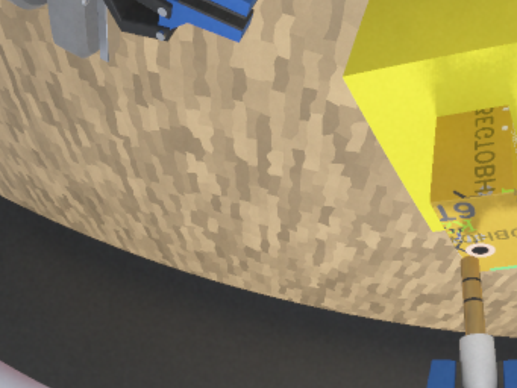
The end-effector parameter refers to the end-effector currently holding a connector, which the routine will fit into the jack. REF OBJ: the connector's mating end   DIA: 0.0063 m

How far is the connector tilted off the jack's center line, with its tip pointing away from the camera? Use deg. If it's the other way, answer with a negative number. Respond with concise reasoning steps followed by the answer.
If it were straight, the connector would be seen about 63° from end-on
It's seen about 58° from end-on
Its rear end leans 63 - 58 = 5° towards the camera, so its tip points away from the camera
Answer: 5
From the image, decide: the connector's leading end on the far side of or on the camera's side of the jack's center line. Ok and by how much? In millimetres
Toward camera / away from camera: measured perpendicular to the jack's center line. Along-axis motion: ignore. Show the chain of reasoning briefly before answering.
Tip at (469, 258), jack at (480, 250)
Gap along the axis ≈ 9.2 mm
Pushed straight in, it lands at (469, 235)
Its miss has a component of 14.4 px towards the camera
Scale that way ≈ 1.33 px/mm
Offset = 14.4 / 1.33 = 10.8 mm
Answer: 10.8 mm to the camera's side
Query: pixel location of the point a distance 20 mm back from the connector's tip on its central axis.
(473, 311)
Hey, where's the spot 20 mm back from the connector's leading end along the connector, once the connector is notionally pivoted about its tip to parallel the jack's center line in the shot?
(468, 313)
